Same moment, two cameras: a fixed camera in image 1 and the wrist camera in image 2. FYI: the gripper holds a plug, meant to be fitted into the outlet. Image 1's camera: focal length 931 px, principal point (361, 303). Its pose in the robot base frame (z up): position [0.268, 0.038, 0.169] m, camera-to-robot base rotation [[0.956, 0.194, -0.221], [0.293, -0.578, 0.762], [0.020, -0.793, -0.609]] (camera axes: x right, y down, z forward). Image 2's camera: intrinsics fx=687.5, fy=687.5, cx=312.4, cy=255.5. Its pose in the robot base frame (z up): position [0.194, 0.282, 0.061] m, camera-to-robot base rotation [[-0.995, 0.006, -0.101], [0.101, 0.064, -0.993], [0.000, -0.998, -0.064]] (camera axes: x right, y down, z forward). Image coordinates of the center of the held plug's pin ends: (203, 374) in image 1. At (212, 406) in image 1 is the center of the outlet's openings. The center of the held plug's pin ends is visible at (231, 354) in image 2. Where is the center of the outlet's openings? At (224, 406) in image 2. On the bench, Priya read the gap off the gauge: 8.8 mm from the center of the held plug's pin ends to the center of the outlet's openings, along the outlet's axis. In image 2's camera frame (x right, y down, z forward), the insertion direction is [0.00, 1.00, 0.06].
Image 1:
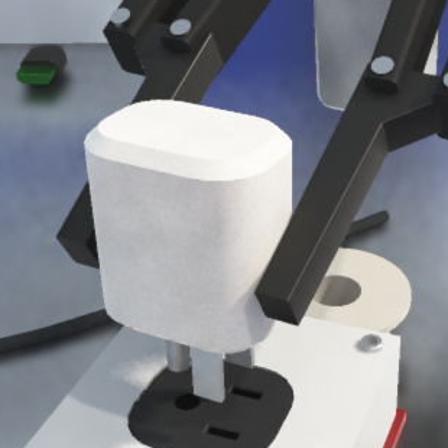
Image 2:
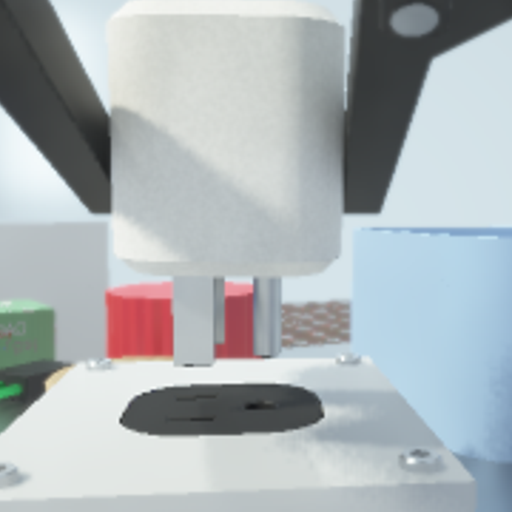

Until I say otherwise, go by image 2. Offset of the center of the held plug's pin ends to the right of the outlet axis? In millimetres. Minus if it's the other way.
1
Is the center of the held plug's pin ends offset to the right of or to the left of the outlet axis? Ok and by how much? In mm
1 mm right
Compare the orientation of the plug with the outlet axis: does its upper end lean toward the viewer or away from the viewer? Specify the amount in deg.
5° toward
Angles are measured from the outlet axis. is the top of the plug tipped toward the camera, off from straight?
yes
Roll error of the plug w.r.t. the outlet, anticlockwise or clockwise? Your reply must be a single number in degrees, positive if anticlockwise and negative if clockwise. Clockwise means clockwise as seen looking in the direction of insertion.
-6
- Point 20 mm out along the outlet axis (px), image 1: (204, 334)
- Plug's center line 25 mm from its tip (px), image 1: (197, 271)
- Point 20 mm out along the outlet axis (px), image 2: (223, 287)
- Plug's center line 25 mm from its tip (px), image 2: (231, 204)
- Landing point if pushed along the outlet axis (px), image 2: (232, 406)
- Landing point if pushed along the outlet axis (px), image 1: (207, 404)
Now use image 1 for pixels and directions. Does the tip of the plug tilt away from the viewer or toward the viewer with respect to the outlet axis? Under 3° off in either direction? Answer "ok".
Toward
